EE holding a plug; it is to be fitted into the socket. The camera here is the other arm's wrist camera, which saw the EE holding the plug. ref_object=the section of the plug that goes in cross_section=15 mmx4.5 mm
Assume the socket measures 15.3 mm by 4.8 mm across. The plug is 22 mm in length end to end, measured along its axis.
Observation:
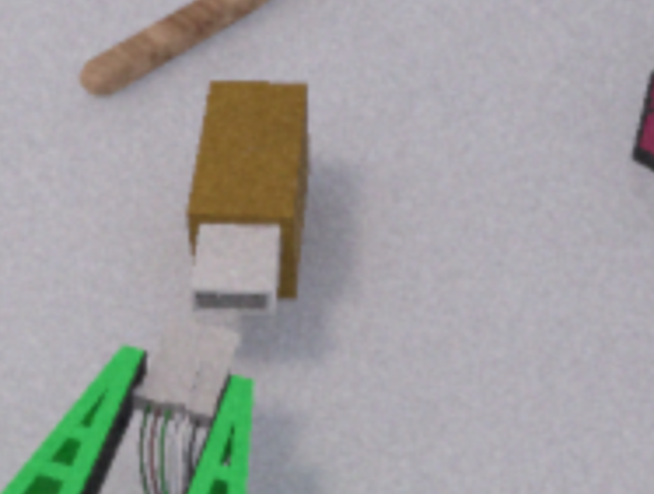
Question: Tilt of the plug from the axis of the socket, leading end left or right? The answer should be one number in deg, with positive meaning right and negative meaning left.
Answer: +10
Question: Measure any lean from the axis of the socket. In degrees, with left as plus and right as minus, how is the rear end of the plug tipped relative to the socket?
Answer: +10°
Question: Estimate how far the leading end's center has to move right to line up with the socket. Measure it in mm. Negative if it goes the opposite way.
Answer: +4.7
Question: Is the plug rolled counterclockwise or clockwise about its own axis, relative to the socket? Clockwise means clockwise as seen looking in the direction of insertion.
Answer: clockwise
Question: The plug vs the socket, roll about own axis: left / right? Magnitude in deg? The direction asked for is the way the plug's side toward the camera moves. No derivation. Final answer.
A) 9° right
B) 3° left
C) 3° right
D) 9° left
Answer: A
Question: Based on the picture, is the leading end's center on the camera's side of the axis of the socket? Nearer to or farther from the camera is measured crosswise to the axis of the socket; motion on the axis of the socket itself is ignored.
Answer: yes
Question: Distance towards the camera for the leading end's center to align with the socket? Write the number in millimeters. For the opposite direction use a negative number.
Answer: -4.3
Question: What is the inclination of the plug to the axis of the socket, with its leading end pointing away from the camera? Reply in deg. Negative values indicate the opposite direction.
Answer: -2
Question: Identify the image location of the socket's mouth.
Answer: [232, 301]
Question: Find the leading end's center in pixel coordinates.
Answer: [205, 330]
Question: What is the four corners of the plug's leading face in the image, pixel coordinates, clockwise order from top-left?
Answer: [170, 313], [241, 332], [239, 346], [169, 327]
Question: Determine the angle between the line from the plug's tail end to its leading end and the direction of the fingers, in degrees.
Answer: 5
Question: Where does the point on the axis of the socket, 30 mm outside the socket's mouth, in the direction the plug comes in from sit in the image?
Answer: [216, 411]
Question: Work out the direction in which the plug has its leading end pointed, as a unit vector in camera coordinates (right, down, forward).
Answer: [0.23, -0.77, 0.59]
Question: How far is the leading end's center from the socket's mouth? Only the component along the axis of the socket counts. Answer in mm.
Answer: 12.8 mm
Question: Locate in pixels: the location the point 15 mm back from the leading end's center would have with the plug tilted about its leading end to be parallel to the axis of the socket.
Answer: [196, 386]
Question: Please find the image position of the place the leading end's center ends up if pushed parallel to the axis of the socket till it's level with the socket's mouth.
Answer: [212, 284]
